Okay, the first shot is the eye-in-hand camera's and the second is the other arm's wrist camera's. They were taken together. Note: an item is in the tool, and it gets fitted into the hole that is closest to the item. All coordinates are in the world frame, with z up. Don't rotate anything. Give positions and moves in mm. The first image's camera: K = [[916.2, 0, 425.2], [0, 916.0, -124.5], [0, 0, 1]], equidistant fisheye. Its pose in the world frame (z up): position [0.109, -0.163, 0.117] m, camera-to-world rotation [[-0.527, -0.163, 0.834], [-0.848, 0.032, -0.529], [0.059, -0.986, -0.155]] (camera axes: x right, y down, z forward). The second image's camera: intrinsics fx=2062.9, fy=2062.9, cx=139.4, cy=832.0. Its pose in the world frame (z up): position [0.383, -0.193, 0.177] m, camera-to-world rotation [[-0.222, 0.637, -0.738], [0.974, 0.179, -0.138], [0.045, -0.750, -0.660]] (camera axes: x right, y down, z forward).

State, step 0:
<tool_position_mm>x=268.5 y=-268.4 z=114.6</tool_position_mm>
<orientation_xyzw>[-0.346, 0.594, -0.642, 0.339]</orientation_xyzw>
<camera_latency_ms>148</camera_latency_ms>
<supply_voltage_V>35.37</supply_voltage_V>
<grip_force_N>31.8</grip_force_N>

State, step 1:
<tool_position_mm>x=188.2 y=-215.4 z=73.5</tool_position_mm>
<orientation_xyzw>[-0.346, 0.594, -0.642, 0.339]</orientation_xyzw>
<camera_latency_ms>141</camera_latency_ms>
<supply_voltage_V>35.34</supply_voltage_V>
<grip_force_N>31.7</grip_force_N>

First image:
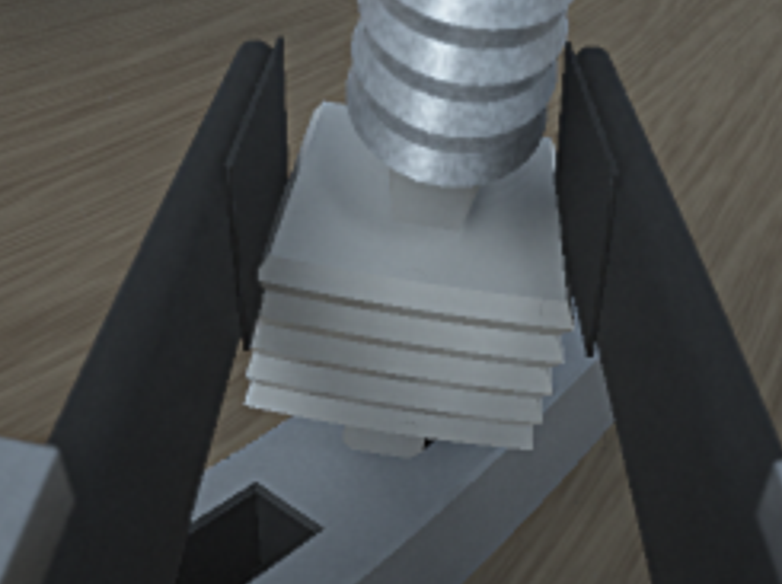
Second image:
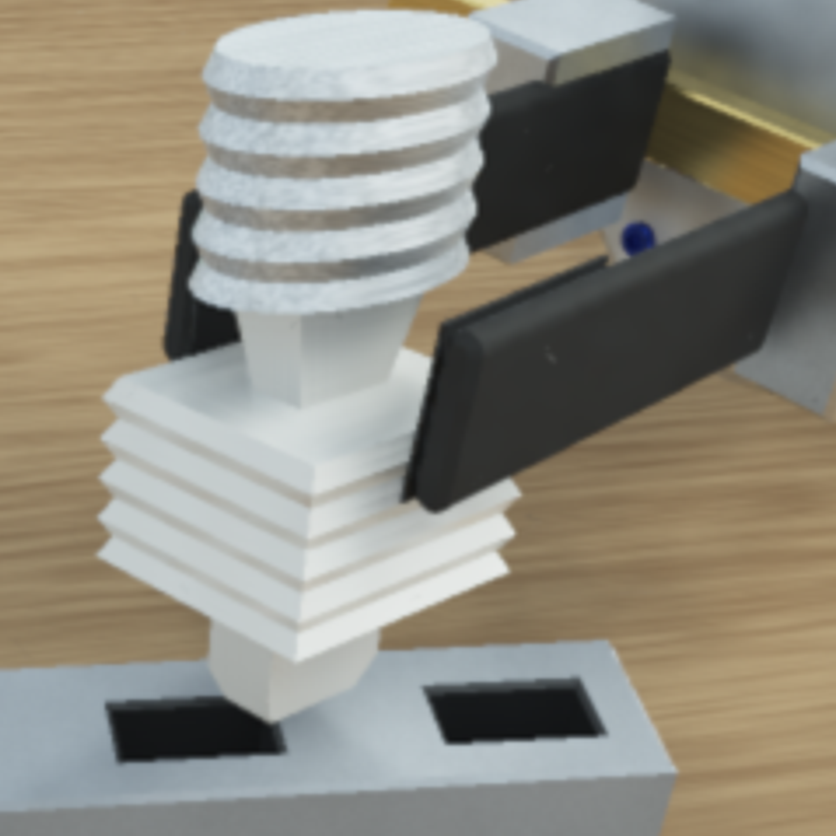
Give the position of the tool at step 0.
x=268.5 y=-268.4 z=114.6
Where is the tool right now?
x=188.2 y=-215.4 z=73.5
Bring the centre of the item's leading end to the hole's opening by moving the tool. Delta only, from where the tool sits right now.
x=4.3 y=-10.3 z=-4.4
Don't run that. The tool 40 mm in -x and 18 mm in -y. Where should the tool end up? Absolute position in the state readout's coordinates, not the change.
x=148.2 y=-233.4 z=73.5
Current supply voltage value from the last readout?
35.34 V
